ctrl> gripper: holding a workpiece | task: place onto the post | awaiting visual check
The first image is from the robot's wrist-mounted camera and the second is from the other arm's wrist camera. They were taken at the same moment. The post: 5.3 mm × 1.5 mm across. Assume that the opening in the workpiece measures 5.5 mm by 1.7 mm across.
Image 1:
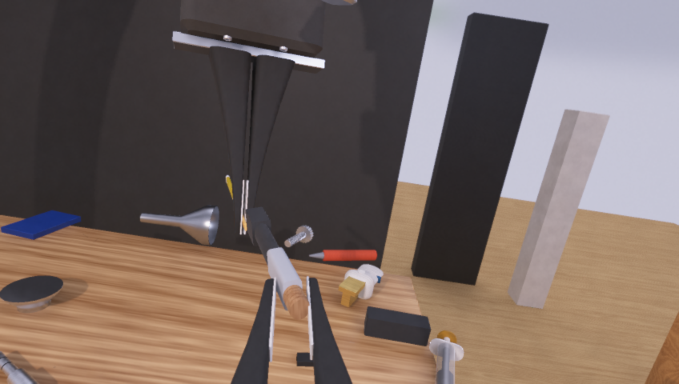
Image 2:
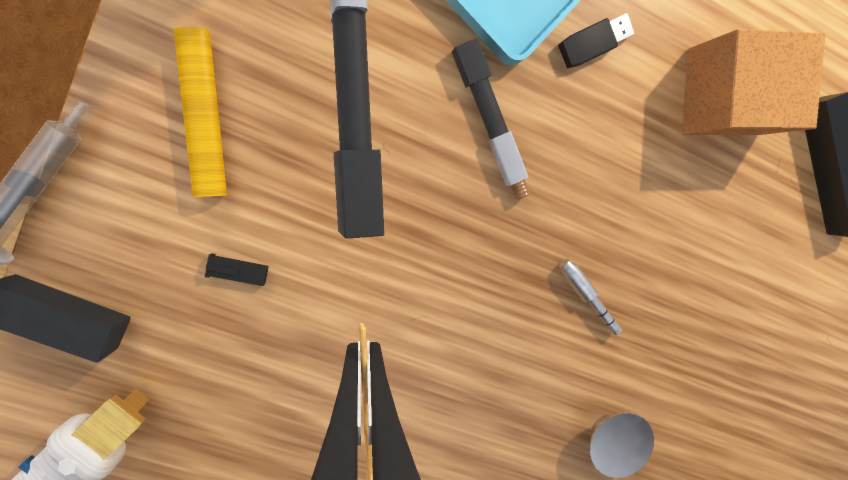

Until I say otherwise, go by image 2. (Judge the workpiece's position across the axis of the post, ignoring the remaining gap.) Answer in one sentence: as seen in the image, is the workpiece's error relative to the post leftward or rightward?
Its error is rightward.
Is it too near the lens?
Yes
